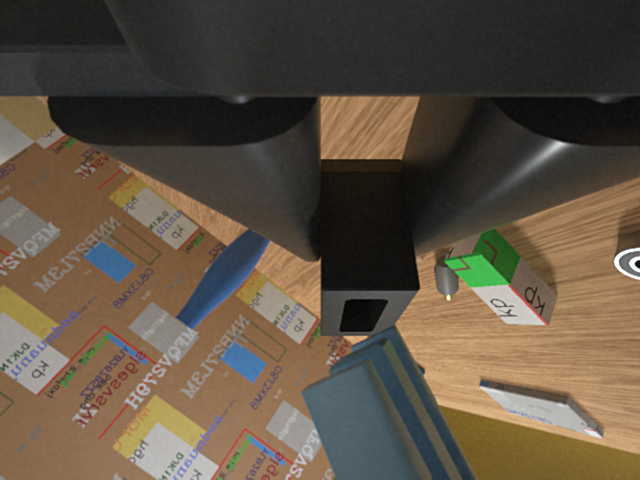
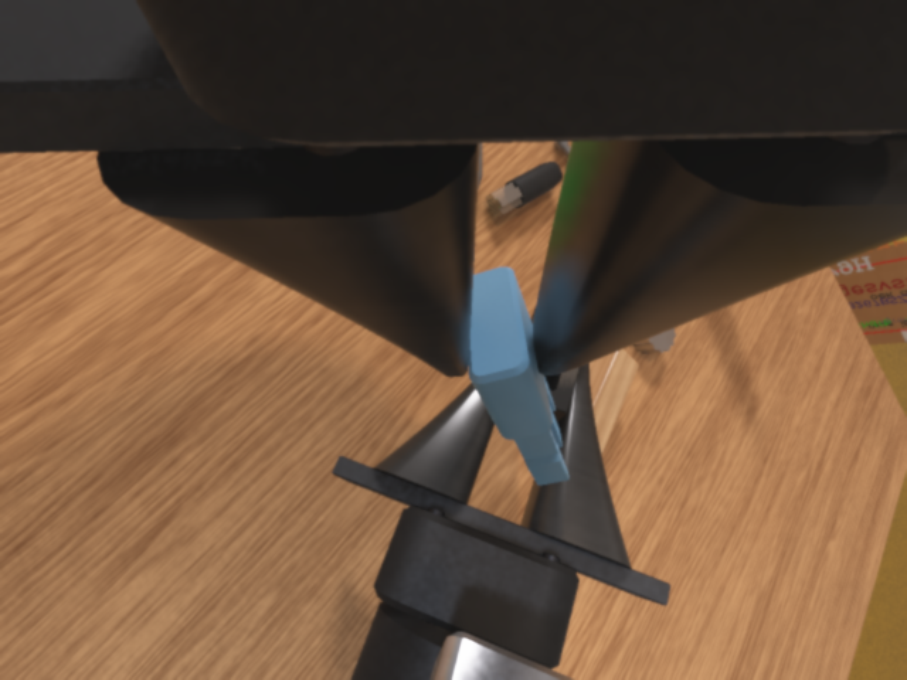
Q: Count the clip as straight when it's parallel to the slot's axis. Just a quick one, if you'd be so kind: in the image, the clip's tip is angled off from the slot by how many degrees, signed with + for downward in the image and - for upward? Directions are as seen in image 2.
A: +22°

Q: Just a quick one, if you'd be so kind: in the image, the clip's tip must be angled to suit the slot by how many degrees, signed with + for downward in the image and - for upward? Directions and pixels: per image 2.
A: -22°

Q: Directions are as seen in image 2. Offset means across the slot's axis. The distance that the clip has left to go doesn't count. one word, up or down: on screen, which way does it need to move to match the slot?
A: up

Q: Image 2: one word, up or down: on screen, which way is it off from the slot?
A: down

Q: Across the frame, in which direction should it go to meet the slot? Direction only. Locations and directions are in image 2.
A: right

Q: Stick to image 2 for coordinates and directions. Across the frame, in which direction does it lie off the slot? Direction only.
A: left

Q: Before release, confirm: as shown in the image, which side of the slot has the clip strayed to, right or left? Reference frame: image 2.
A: Left

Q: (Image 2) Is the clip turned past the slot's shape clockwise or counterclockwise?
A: counterclockwise

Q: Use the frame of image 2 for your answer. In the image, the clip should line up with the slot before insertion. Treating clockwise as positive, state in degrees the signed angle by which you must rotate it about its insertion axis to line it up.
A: +26°

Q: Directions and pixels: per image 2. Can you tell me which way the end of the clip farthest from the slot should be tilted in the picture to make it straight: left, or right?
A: Right

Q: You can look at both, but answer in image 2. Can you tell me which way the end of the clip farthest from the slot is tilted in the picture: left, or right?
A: Left
